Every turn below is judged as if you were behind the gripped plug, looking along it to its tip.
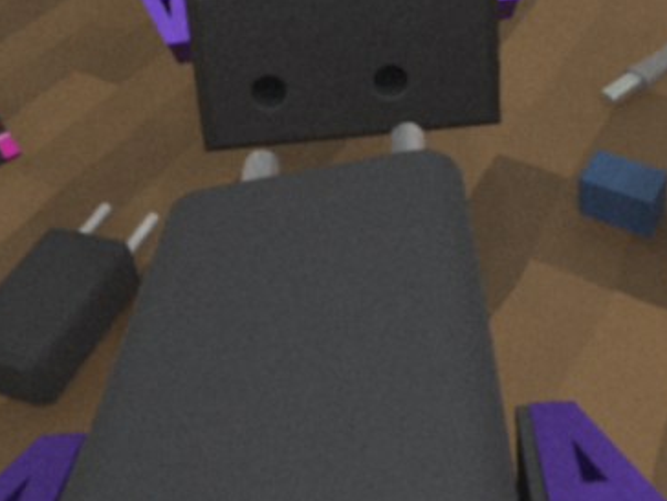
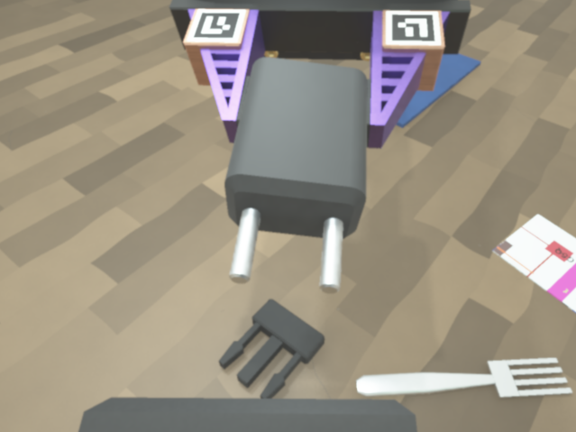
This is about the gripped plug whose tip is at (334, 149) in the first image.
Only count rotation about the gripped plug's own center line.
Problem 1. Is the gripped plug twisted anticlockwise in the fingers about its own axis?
Yes
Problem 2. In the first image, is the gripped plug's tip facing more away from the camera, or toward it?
Away
